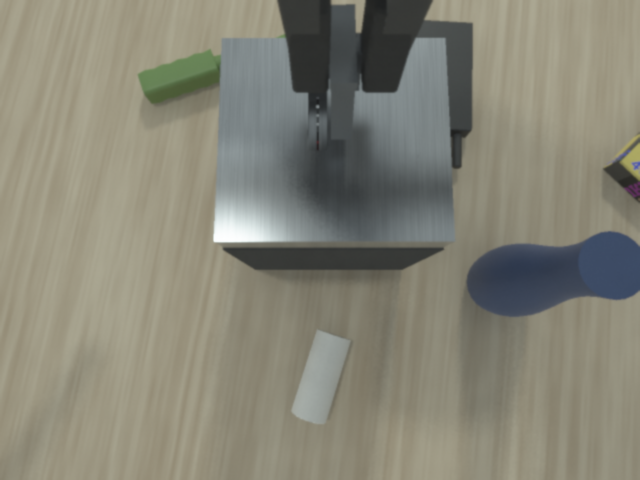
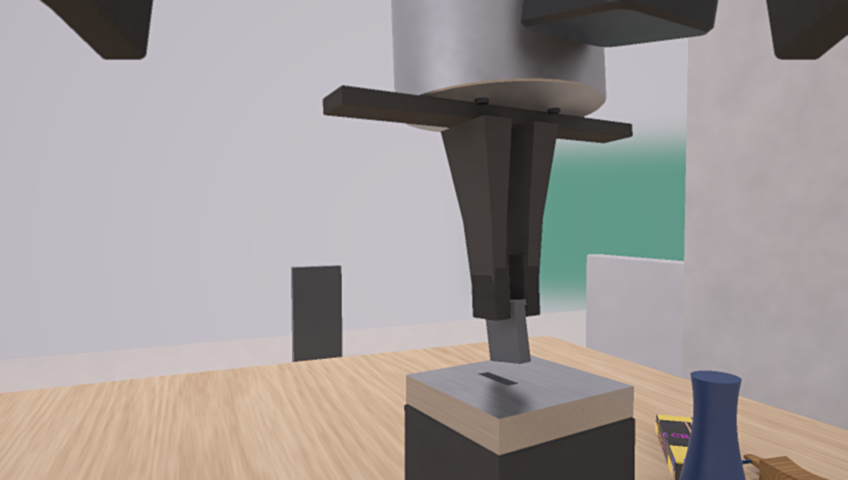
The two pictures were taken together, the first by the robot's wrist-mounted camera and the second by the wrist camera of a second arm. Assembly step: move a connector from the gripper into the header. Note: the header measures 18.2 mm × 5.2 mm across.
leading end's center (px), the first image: (340, 108)
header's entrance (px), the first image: (317, 117)
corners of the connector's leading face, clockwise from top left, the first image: (330, 78), (350, 78), (351, 140), (331, 140)
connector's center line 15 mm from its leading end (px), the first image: (342, 68)
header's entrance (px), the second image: (497, 378)
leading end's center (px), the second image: (510, 361)
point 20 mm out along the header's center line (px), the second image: (497, 325)
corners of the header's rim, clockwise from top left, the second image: (477, 373), (488, 371), (519, 383), (508, 385)
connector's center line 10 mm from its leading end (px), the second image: (507, 334)
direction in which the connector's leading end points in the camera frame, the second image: [0.11, 0.99, -0.07]
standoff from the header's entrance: 6 mm
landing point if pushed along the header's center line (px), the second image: (510, 376)
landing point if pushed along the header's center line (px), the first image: (339, 118)
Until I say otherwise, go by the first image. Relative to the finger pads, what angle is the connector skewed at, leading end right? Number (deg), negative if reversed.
2
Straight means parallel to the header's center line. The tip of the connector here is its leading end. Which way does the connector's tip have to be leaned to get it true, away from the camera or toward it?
Away
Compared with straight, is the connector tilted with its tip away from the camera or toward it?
It's tilted with its tip toward the camera.
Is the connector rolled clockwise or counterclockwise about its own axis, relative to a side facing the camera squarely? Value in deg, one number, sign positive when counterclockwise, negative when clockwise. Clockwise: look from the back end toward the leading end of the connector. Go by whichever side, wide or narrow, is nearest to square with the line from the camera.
2
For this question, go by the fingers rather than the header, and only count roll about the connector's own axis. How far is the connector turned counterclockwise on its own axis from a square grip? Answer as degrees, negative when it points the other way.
0
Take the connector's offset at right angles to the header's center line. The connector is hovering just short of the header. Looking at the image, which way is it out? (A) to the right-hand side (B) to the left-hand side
A
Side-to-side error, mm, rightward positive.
6 mm
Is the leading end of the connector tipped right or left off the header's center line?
right
